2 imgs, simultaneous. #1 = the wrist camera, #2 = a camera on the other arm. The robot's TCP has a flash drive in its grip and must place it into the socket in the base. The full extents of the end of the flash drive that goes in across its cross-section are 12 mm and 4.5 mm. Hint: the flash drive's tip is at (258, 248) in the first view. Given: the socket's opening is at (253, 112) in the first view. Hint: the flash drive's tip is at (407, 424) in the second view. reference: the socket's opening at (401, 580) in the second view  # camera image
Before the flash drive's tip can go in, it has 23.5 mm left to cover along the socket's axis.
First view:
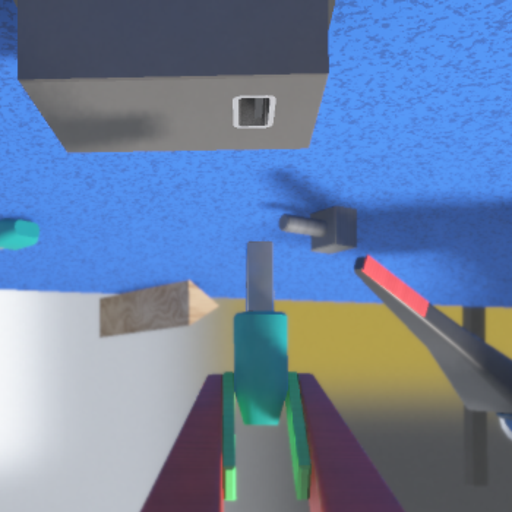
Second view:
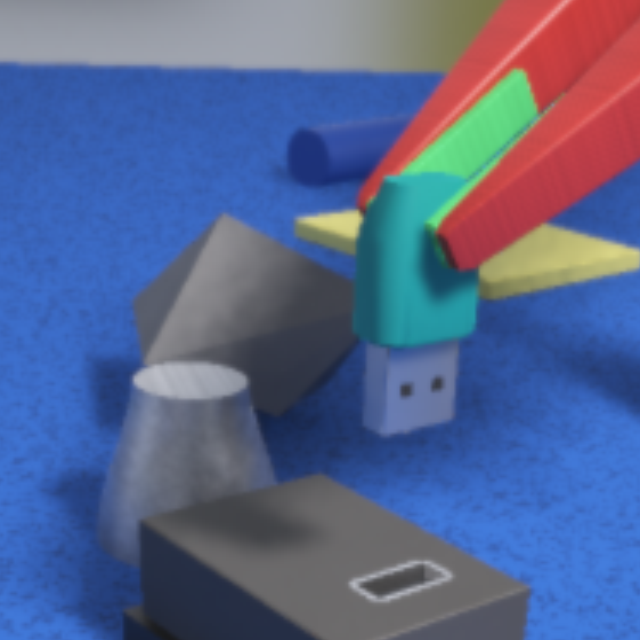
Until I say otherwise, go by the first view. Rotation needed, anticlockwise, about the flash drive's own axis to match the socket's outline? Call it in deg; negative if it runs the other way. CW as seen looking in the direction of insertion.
1
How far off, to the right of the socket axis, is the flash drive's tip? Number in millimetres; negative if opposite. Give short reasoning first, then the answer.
Tip at (258, 248), socket at (253, 112)
Gap along the axis ≈ 23.5 mm
Pushed straight in, it lands at (257, 115)
Its miss has a component of 3.8 px to the right
Scale that way ≈ 5.71 px/mm
Offset = 3.8 / 5.71 = 0.7 mm
Answer: 0.7
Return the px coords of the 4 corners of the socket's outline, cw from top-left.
(238, 98), (270, 97), (267, 125), (238, 126)
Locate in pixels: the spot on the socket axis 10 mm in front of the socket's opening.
(254, 169)
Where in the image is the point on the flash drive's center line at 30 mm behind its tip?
(260, 419)
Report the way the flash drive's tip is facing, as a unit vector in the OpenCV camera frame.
[-0.01, -1.00, 0.02]
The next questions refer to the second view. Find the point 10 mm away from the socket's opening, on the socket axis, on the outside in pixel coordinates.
(406, 514)
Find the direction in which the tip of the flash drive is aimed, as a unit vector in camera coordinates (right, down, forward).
[-0.07, 0.87, 0.49]
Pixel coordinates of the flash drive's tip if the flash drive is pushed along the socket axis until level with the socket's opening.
(397, 584)
